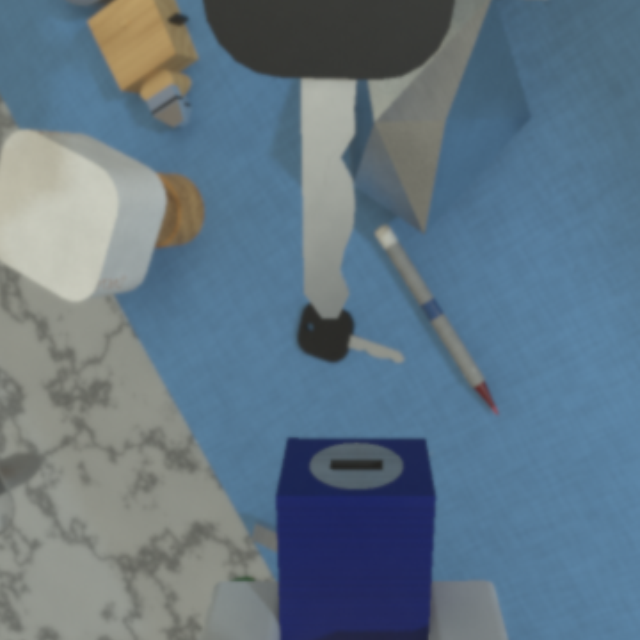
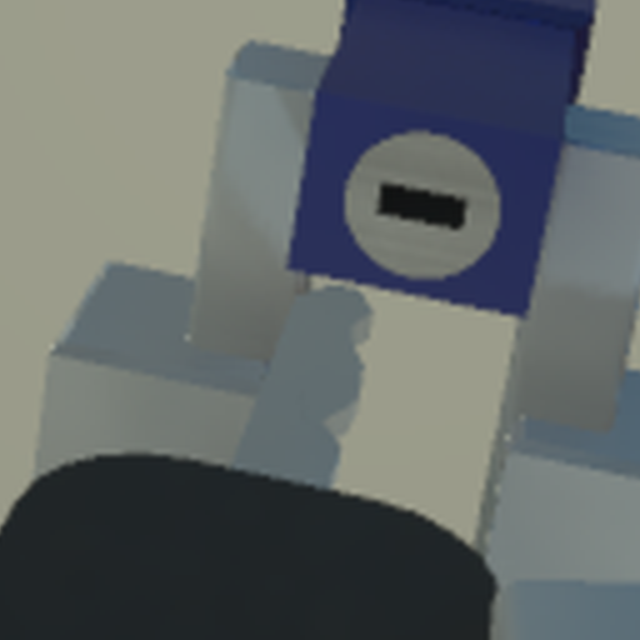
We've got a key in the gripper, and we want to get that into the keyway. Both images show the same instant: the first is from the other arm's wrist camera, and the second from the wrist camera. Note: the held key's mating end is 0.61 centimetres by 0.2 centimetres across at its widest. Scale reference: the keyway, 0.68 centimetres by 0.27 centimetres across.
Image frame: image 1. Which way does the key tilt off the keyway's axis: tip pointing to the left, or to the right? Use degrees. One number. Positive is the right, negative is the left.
0

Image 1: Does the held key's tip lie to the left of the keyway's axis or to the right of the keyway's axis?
Left

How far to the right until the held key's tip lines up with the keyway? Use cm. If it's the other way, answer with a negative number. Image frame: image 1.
+0.34

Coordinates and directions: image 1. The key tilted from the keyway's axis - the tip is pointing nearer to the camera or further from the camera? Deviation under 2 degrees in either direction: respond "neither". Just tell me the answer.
neither

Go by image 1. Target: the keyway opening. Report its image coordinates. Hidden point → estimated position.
(356, 464)

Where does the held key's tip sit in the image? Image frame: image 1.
(330, 315)

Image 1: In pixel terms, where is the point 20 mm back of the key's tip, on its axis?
(329, 144)

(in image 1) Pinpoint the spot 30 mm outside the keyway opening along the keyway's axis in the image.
(359, 235)

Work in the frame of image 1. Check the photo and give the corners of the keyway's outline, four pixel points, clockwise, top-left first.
(330, 459), (382, 459), (383, 470), (329, 470)

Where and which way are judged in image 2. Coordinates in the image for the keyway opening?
(422, 206)

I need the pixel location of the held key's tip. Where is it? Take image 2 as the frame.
(344, 299)

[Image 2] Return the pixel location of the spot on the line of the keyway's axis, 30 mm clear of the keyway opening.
(373, 384)

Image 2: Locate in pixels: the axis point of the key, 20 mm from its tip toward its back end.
(297, 441)

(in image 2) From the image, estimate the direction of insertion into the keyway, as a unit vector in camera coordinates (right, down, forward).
[0.13, -0.26, 0.95]

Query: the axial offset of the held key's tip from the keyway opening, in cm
2.01

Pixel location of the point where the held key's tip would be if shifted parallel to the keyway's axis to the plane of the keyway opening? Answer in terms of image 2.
(380, 190)

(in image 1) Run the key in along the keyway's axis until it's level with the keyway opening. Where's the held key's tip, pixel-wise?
(330, 462)
